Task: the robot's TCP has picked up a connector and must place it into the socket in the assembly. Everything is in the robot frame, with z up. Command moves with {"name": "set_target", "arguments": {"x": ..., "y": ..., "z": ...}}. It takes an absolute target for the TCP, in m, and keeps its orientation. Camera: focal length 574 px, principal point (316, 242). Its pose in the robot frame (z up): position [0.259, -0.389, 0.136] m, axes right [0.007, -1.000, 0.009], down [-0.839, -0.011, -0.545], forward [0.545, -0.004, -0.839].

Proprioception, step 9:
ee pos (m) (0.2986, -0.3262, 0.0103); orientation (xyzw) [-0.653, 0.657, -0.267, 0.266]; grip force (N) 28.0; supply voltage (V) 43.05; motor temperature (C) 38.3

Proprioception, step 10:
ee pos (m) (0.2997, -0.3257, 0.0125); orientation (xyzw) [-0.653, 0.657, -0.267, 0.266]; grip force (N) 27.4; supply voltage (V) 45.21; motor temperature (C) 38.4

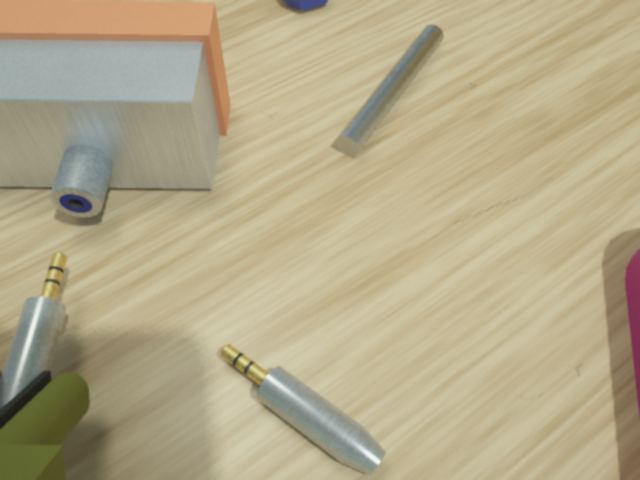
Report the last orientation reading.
[-0.653, 0.657, -0.267, 0.266]

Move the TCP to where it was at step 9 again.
{"name": "set_target", "arguments": {"x": 0.2986, "y": -0.3262, "z": 0.0103}}

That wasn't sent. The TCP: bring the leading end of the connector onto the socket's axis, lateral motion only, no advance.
{"name": "set_target", "arguments": {"x": 0.2997, "y": -0.3257, "z": 0.0123}}

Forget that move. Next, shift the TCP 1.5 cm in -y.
{"name": "set_target", "arguments": {"x": 0.2997, "y": -0.3407, "z": 0.0125}}
